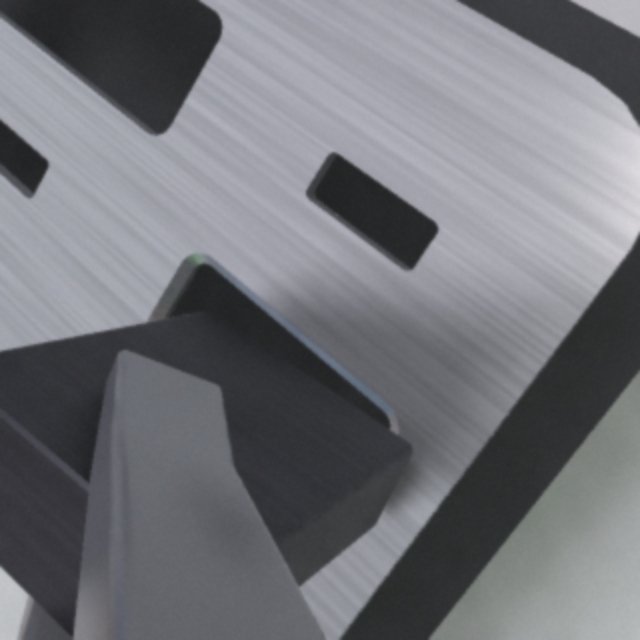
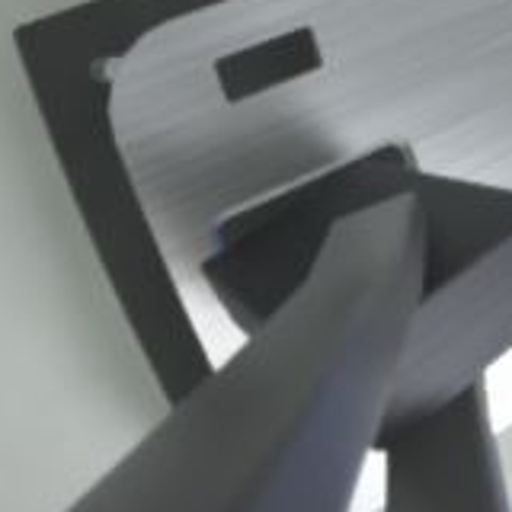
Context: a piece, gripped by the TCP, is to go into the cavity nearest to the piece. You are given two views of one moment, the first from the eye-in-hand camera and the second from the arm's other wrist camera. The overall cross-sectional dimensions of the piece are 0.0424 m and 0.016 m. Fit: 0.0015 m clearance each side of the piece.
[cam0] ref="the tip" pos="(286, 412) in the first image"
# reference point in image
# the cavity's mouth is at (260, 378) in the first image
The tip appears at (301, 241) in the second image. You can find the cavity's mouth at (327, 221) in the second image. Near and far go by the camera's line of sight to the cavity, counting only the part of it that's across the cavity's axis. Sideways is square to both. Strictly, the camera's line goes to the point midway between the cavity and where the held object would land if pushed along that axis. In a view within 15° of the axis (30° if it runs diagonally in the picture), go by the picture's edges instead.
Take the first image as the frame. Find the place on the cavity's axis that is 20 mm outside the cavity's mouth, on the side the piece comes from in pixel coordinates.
(202, 398)

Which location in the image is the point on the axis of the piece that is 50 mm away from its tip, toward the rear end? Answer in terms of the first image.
(107, 489)

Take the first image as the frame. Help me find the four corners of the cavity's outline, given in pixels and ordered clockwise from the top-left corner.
(195, 257), (393, 424), (332, 511), (147, 338)

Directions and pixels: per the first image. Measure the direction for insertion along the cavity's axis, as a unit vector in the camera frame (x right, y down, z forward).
[0.54, 0.04, 0.84]

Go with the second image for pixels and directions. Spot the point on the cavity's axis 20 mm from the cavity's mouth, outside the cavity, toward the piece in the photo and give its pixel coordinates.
(368, 238)

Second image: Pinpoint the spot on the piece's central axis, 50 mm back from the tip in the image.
(422, 302)

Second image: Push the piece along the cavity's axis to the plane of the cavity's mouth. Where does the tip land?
(295, 238)

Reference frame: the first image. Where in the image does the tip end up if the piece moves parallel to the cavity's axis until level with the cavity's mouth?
(295, 408)

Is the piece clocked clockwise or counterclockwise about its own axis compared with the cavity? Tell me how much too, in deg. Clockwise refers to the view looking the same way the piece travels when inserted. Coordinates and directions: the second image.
counterclockwise, 8°

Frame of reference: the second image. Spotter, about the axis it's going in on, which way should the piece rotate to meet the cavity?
Clockwise

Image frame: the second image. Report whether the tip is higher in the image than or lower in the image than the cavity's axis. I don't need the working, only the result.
lower

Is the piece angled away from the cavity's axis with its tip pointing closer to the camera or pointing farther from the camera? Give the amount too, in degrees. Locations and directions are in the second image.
0°

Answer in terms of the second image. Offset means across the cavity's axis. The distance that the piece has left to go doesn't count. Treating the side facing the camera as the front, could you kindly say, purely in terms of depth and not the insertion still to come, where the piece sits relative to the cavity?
In front of it

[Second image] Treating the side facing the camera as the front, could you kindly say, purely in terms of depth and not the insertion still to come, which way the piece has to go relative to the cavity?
Toward the back

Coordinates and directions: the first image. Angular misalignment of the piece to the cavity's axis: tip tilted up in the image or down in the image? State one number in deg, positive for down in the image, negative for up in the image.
0
